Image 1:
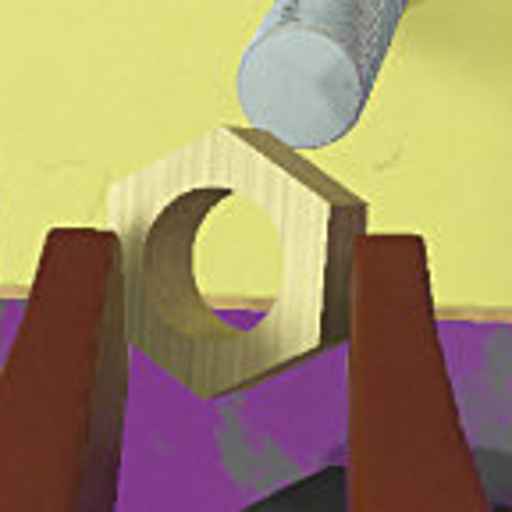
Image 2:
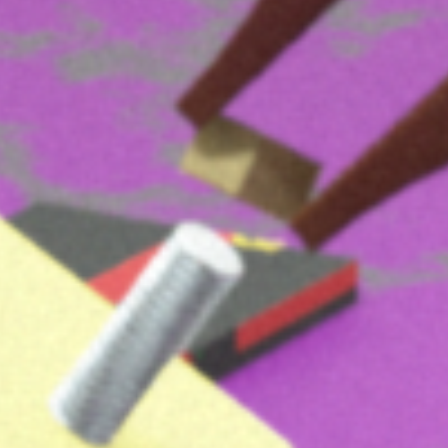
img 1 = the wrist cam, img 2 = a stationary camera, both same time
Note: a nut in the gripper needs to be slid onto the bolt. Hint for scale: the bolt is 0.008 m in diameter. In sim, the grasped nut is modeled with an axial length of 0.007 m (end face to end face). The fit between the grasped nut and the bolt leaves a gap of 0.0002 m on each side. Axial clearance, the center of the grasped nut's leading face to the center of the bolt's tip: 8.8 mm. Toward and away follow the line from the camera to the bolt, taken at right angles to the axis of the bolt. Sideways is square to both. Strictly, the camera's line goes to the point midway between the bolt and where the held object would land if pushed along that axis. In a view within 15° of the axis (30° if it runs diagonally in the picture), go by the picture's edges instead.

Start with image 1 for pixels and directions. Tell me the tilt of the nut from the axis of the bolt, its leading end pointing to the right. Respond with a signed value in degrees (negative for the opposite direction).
+20

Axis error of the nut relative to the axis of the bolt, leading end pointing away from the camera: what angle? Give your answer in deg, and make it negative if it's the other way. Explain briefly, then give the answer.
Leading end at [259, 261]
10 mm back along its center line: [187, 265]
If it were straight, that would be at [223, 340]
The difference has a component of 43.0 px nearer to the camera
At about 16.7 px/mm, that's 43.0 / 16.7 = 2.6 mm
Its back end leans asin(2.6 / 10) = 15° that way, so its leading end points further from the camera
So: +15

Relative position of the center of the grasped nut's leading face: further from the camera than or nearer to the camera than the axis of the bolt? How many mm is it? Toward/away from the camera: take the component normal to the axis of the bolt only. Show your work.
Image 1: leading end at [259, 261], bolt at [299, 89]
Image 2: leading end at [236, 198], bolt at [211, 248]
Let g be the gap along the axis, d the offset away from image 1's camera, and s the offset to the right in image 1
s ≈ 2.2 mm
In image 1 it looks 9.6 mm out along the axis: 0.38 g + 0.93 d - 0.02 s = 9.6
In image 2 it looks 5.5 mm out along the axis: 0.93 g - 0.34 d - 0.17 s = 5.5
Solving: g = 8.8 mm, d = 6.8 mm
So: 6.8 mm further

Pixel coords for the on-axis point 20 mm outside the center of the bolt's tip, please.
[230, 225]

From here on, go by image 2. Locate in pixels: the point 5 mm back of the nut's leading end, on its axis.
[259, 153]

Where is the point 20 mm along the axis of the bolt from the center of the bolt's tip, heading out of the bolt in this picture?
[323, 101]

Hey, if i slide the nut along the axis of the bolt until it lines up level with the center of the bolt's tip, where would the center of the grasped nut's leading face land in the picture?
[187, 263]

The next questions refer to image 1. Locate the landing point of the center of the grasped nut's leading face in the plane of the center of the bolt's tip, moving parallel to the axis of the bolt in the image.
[287, 200]
